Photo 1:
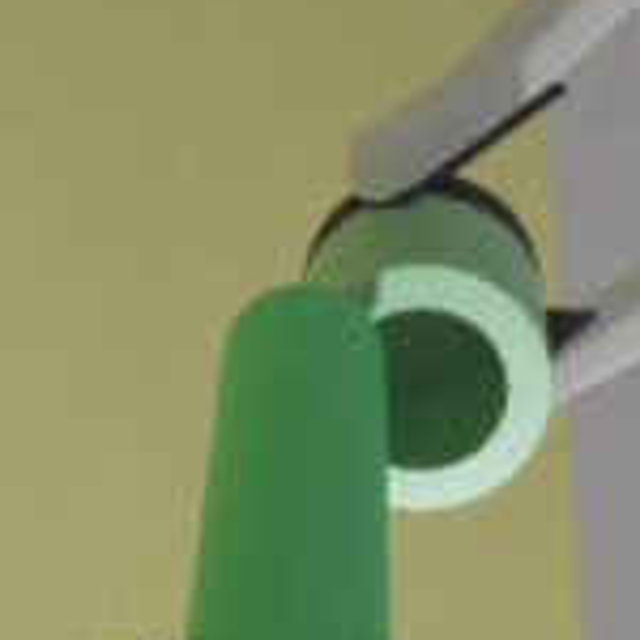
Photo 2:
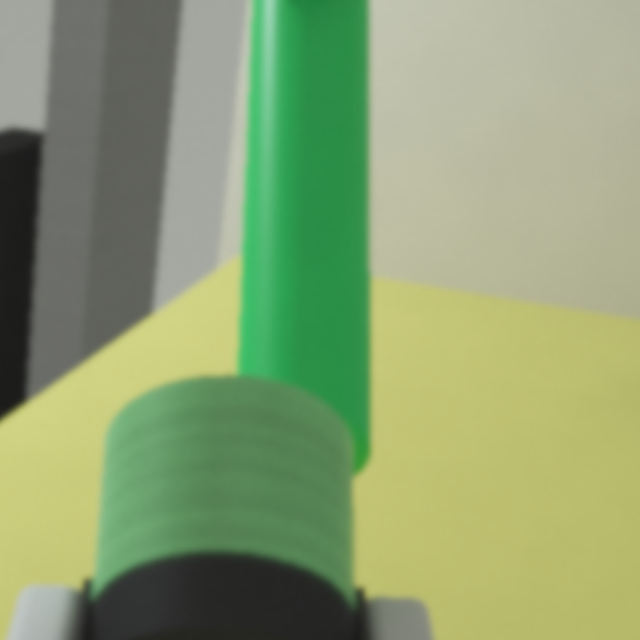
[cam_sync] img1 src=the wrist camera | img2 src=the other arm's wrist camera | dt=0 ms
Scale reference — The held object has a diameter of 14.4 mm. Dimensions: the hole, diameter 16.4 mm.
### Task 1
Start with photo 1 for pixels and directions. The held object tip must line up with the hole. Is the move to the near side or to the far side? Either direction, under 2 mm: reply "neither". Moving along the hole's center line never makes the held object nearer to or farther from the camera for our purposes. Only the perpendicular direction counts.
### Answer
Far side

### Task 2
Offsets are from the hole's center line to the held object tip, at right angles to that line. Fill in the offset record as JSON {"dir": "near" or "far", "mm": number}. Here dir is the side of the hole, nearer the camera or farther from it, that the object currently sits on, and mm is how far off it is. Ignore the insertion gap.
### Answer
{"dir": "near", "mm": 5}

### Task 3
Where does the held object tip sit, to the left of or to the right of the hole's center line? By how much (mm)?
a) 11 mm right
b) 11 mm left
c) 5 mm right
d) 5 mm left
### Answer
b

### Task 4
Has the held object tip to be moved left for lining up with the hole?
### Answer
No
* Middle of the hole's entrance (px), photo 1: (420, 391)
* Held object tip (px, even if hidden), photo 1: (303, 357)
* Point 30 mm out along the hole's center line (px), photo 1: (420, 541)
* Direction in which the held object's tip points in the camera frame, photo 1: [0.01, -0.55, 0.83]
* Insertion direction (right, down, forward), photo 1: [0.03, -0.56, 0.83]
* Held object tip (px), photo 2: (302, 459)
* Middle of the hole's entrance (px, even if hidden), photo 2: (228, 453)
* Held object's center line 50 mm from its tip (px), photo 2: (308, 104)
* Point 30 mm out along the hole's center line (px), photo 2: (236, 220)
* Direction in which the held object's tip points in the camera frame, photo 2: [-0.04, 0.89, -0.45]
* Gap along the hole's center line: 6 mm
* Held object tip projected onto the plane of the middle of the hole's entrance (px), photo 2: (301, 509)
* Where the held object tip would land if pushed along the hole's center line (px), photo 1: (306, 331)
